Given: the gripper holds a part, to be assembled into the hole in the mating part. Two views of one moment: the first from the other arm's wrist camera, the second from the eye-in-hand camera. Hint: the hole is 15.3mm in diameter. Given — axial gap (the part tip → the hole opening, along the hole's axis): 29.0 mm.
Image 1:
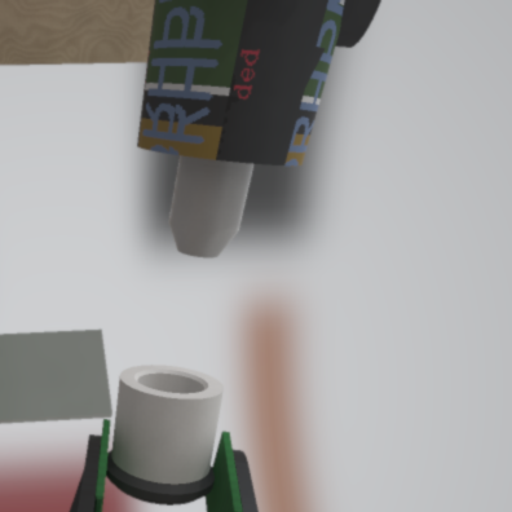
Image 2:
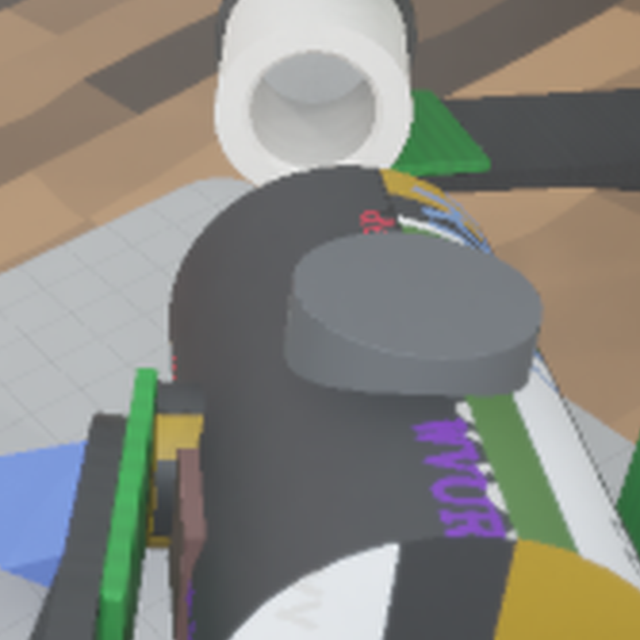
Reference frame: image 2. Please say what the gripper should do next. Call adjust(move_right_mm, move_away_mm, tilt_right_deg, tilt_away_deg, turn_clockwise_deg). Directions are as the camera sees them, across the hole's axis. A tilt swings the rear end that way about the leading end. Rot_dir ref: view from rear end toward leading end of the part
adjust(0.0, 1.9, -8, 1, 0)
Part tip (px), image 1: (198, 252)
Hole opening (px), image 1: (171, 380)
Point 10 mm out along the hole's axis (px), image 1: (176, 338)
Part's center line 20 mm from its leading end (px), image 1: (218, 150)
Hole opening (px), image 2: (312, 114)
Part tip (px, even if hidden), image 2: (309, 219)
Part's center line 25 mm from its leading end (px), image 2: (341, 346)
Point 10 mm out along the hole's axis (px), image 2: (311, 152)
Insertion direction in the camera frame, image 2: [0.13, -0.55, 0.83]
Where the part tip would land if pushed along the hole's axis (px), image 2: (312, 100)
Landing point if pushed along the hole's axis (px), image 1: (179, 381)
